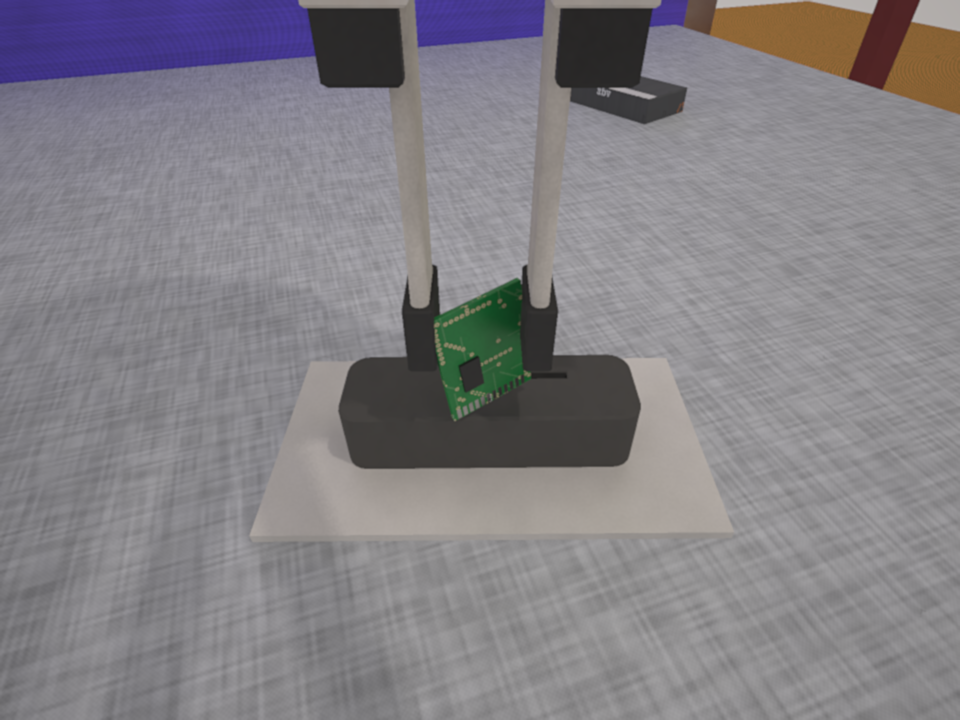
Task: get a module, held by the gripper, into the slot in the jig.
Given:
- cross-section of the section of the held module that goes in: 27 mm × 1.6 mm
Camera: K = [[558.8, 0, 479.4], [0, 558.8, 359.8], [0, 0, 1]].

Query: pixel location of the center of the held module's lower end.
(492, 398)

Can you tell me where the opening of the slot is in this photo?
(522, 374)

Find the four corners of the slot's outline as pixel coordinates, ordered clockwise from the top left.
(478, 372), (566, 371), (567, 377), (478, 378)

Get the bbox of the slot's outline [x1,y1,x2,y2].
[478, 371, 567, 378]

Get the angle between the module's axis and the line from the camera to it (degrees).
42

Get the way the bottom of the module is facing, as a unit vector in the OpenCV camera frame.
[0.13, 0.70, 0.70]

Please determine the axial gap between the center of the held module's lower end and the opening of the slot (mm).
3.2

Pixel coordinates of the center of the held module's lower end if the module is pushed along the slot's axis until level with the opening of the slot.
(492, 406)

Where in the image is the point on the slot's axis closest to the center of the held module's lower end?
(523, 367)

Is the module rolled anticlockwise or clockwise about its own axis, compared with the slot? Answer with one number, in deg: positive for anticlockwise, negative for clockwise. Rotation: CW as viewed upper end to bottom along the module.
31

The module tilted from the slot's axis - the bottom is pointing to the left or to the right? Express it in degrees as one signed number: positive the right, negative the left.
7

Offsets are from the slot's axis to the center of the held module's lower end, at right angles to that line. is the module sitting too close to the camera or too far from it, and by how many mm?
too close to the camera, 14.5 mm

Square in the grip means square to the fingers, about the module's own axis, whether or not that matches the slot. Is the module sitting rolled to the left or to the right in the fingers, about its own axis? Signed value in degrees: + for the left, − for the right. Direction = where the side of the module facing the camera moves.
-31

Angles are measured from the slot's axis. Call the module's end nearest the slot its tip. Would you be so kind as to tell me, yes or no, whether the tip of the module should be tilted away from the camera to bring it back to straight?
No

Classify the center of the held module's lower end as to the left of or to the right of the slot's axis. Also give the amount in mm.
9.2 mm left

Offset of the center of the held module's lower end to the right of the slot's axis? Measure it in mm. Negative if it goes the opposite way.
-9.2

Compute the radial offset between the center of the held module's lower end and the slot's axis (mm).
17.1
